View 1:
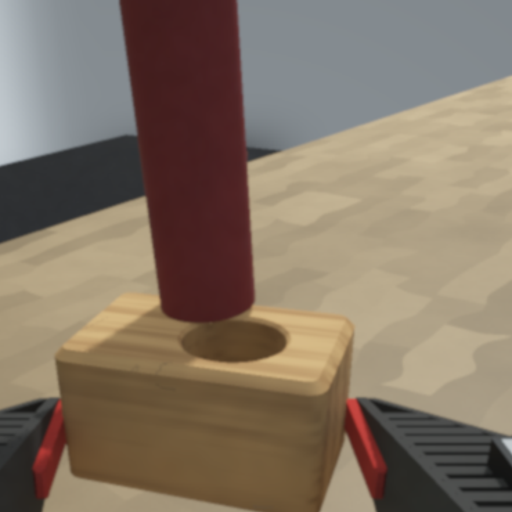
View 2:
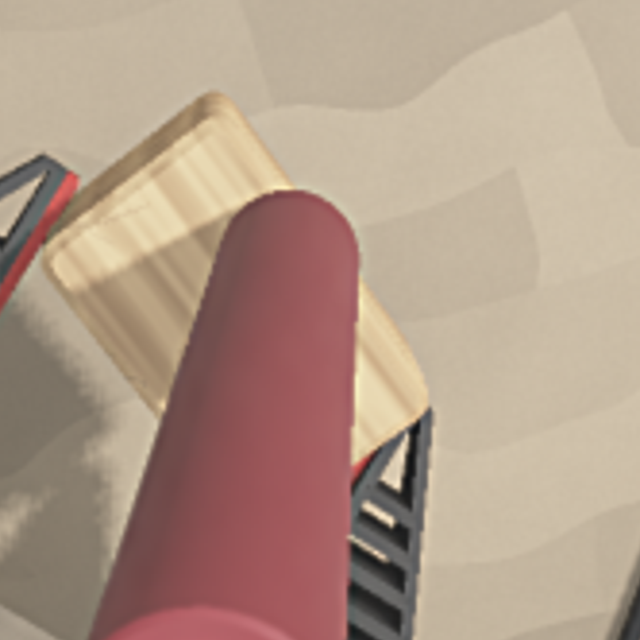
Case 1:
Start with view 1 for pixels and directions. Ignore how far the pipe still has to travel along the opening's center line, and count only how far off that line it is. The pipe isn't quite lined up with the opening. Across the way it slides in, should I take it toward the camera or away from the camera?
toward
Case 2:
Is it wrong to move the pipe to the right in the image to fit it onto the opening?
No
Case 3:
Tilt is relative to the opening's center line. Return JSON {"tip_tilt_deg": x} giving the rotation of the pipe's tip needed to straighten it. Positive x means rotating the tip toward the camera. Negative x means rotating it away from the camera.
{"tip_tilt_deg": 3}
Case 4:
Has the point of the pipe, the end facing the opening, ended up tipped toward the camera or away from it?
Away from it
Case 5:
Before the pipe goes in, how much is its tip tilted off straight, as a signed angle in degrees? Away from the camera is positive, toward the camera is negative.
+3°
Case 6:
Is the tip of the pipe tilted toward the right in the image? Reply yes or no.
yes
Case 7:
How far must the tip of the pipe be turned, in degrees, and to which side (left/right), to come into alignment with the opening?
4 degrees, left
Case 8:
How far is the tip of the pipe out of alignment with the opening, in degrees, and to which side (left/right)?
4 degrees, right
